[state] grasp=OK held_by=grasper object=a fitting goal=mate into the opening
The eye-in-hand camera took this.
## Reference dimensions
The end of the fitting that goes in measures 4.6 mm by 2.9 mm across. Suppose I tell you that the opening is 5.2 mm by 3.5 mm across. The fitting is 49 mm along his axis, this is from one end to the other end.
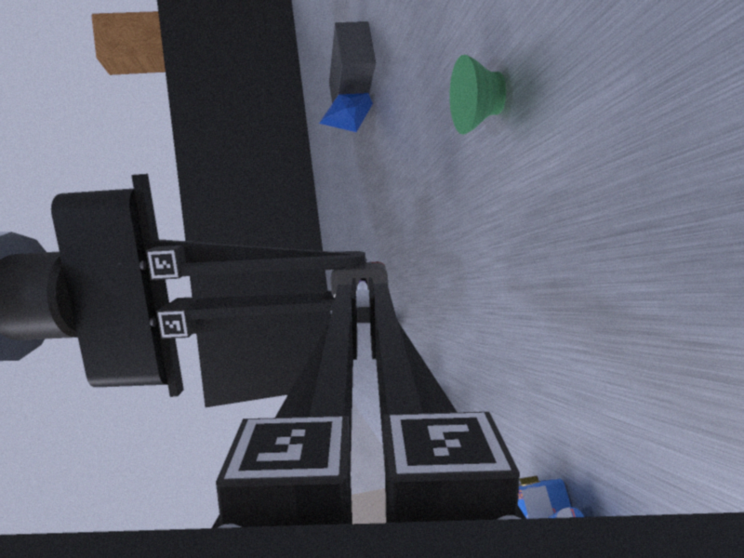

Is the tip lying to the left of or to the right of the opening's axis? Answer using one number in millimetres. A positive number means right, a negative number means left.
-1.3

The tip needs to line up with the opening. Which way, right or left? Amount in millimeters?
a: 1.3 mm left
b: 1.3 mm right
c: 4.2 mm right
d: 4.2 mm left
b

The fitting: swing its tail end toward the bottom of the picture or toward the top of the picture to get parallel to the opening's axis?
down

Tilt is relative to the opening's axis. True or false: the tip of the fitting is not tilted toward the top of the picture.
True

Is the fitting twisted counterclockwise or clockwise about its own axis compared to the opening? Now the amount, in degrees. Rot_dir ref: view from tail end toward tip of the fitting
Can't tell exactly from this view: probably between 9° clockwise and 20° counterclockwise. I'd look again from closer, or from another side.

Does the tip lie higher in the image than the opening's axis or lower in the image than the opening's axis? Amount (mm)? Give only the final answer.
higher, 12.4 mm

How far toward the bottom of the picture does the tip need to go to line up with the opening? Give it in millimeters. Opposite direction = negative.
12.4

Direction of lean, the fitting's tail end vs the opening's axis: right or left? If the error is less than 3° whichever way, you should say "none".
none

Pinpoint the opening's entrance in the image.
[364, 282]

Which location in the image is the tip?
[362, 285]

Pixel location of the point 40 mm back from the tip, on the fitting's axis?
[363, 308]

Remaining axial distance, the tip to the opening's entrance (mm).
Can't tell exactly from nearly end-on: about 52 to 81 mm. A look from the side would help.

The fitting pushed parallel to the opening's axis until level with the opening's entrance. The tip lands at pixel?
[361, 260]

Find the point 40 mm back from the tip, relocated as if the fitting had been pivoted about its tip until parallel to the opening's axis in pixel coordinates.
[363, 312]

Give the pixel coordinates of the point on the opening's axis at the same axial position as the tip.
[365, 312]
